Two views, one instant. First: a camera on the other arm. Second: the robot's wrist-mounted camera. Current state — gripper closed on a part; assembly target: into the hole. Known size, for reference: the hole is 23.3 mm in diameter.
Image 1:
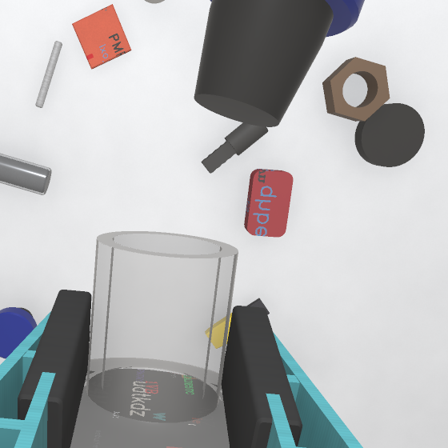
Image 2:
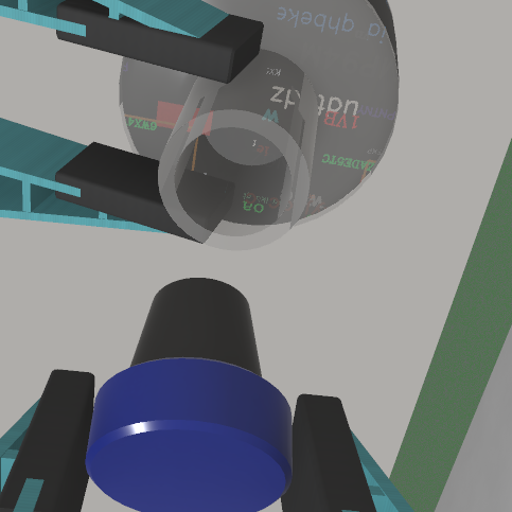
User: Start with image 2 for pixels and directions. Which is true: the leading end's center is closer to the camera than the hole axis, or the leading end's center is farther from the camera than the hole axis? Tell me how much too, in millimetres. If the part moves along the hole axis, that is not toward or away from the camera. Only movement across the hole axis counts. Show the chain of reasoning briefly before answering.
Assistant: Image 2: leading end at (200, 310), hole at (232, 184)
Image 1: leading end at (236, 111), hole at (167, 243)
Let g be the gap along the axis, d the offset away from image 2's camera, and s the offset to the right in image 2
s ≈ 0.7 mm
In image 2 it looks 22.7 mm out along the axis: 0.46 g + 0.89 d = 22.7
In image 1 it looks 27.5 mm out along the axis: 0.99 g - 0.01 d + 0.17 s = 27.5
Solving: g = 27.8 mm, d = 11.2 mm
Final answer: farther, 11.2 mm

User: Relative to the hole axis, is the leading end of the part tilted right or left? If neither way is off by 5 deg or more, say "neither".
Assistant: left

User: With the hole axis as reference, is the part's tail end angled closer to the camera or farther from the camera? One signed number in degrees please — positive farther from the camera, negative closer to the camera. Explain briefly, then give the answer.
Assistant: If it were straight, the part would be seen about 37° from end-on
It's seen about 50° from end-on
Its tail end leans 50 - 37 = 13° farther from the camera, so its leading end points closer to the camera
Final answer: 13
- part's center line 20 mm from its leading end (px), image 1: (270, 11)
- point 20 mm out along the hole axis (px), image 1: (176, 146)
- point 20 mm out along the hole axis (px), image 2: (217, 236)
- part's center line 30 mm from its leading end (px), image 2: (189, 456)
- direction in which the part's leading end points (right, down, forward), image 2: [0.08, -0.82, 0.56]
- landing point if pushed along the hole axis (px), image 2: (222, 232)
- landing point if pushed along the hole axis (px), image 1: (219, 248)

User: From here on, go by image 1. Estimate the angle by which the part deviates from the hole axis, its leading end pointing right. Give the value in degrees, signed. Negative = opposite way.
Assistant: -13
